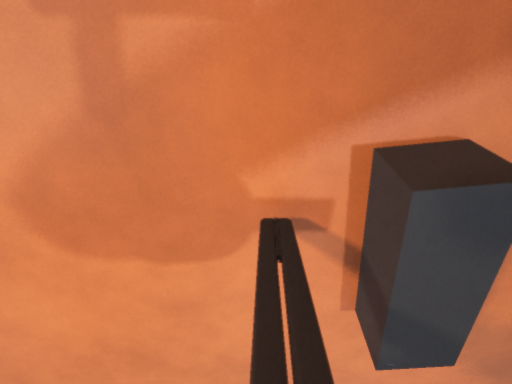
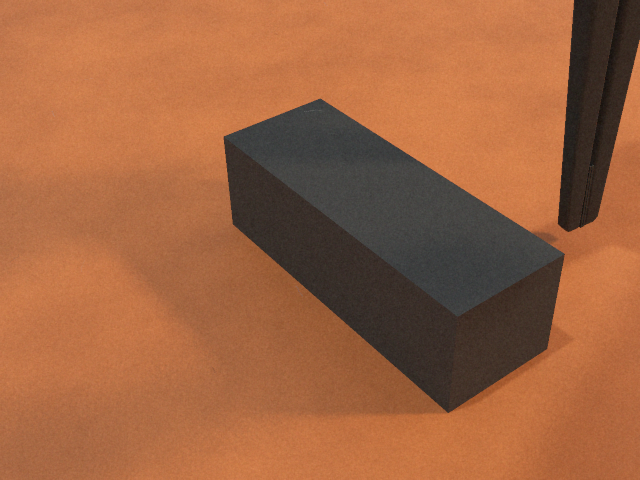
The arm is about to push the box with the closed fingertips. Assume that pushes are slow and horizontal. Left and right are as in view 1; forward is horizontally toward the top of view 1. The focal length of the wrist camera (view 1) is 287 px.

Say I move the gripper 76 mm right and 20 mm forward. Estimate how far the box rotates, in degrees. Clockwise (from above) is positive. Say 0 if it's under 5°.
37

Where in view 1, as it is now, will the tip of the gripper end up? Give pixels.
(460, 183)

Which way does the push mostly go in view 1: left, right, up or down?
right

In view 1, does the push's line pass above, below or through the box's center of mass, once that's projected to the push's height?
Above it

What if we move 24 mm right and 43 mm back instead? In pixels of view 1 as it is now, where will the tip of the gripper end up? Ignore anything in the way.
(318, 285)

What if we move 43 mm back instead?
(272, 286)

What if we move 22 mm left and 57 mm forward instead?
(219, 90)

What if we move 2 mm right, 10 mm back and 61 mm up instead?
(294, 376)

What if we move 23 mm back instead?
(273, 258)
